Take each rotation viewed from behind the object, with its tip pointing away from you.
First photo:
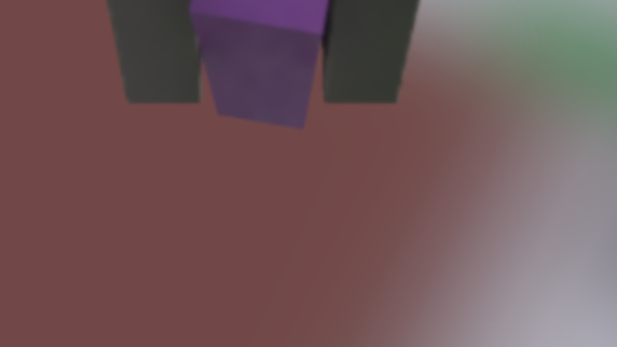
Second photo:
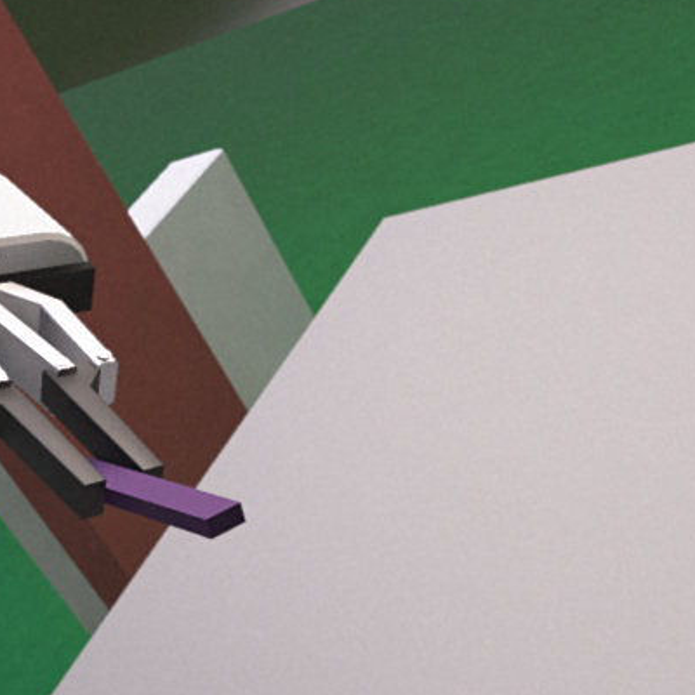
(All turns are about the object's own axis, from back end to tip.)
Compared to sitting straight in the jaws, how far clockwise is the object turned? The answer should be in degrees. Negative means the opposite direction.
10.1
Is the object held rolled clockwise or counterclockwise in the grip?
Clockwise
